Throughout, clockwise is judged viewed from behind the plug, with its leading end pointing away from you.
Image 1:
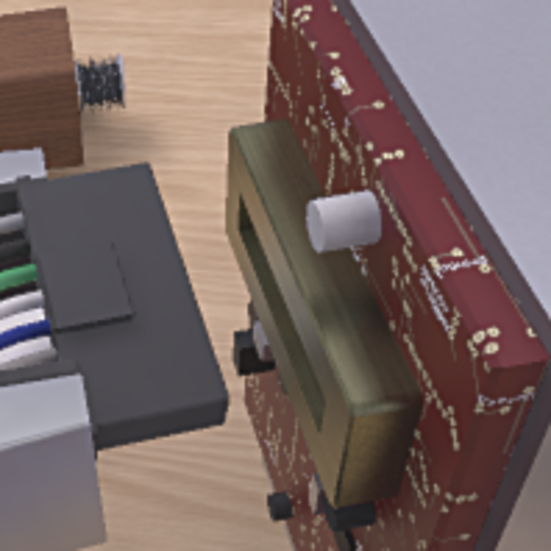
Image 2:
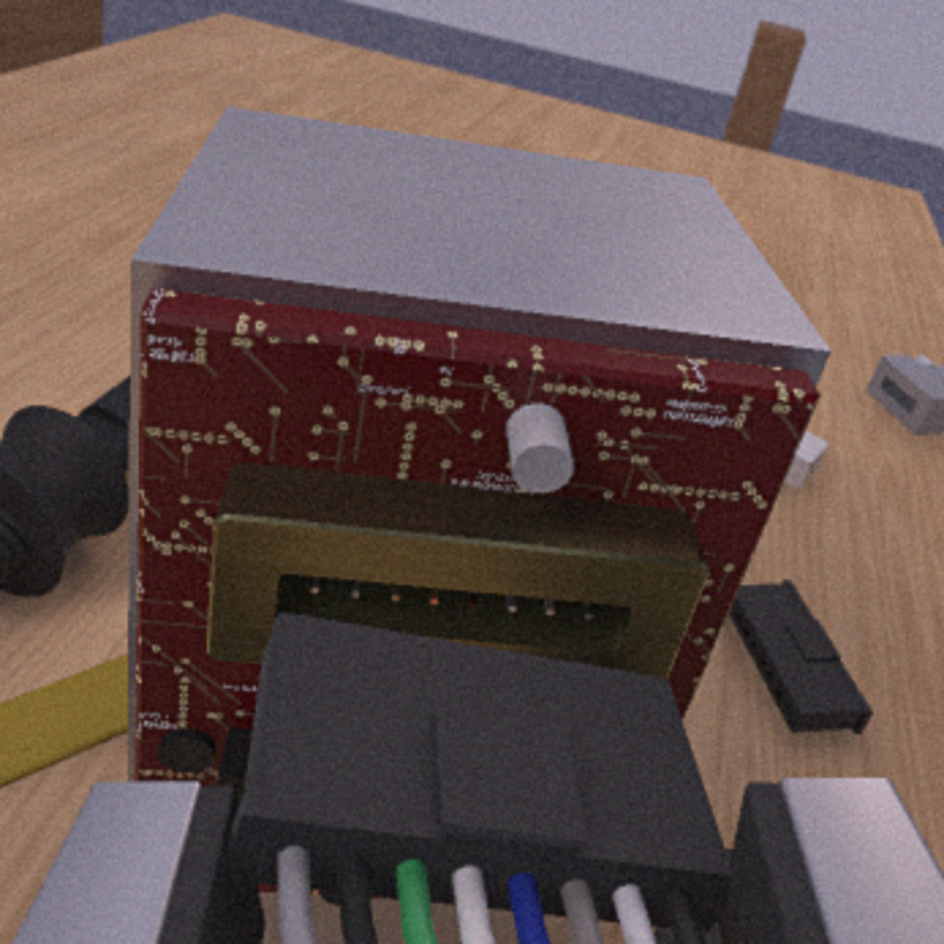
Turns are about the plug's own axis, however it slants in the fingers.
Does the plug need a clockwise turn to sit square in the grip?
no
